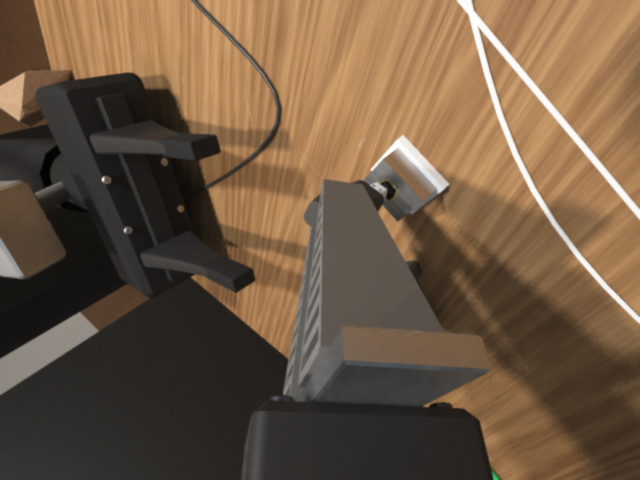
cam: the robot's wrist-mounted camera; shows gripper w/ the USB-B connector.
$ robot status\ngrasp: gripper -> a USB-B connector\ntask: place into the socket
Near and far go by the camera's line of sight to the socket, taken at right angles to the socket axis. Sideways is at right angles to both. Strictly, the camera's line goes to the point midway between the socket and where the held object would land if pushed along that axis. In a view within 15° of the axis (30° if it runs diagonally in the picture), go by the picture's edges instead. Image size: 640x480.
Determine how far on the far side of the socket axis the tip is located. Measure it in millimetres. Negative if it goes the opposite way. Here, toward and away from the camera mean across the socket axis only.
-1.0
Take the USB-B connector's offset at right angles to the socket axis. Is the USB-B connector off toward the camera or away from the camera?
toward the camera
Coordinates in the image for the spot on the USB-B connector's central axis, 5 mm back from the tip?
(373, 194)
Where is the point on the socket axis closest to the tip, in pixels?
(379, 196)
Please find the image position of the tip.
(378, 192)
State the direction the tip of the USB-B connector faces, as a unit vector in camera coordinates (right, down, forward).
[0.53, -0.29, 0.80]
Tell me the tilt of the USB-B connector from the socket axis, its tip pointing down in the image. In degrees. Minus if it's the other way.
6.4
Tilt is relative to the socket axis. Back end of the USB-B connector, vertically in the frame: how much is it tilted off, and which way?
6.4°, up
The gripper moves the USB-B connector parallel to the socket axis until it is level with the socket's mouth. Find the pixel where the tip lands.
(386, 185)
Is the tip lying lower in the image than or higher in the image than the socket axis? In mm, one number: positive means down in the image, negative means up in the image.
-1.8
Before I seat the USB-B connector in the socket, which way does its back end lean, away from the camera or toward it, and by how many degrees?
Toward the camera, by 19.2 degrees.
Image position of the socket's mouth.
(387, 189)
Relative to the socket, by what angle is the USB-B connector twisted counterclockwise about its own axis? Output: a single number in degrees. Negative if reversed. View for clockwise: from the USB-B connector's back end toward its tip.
15.0
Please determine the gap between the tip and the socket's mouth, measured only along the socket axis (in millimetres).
6.6
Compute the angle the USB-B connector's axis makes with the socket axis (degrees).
20.2
